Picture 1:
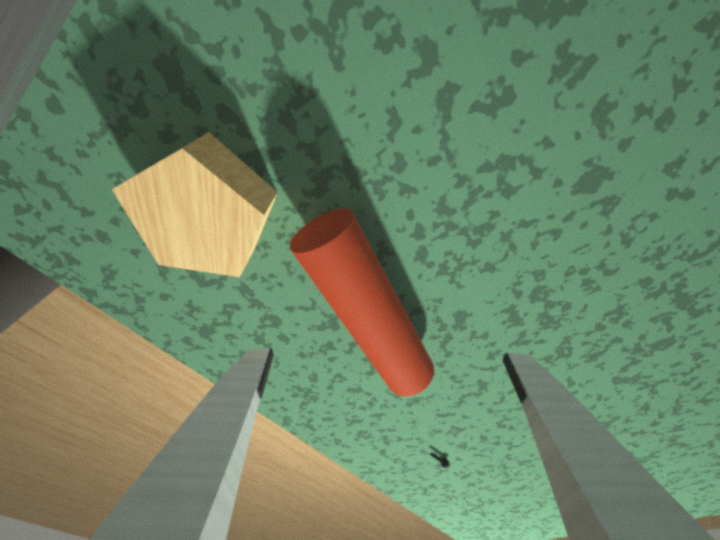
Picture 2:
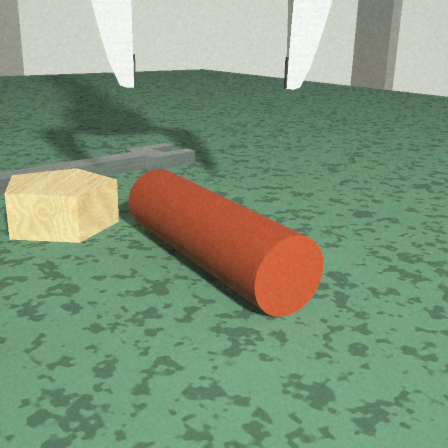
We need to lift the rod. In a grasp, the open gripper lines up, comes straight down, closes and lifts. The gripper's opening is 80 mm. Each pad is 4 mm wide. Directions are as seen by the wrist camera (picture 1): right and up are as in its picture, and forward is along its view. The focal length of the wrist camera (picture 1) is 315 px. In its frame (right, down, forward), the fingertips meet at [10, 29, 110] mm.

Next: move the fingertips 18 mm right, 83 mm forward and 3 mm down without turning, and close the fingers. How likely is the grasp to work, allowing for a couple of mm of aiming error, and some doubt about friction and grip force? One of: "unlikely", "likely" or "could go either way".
could go either way

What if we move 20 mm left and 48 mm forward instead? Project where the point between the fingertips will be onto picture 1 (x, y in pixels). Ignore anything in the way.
[339, 328]

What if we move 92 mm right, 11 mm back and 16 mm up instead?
[685, 312]
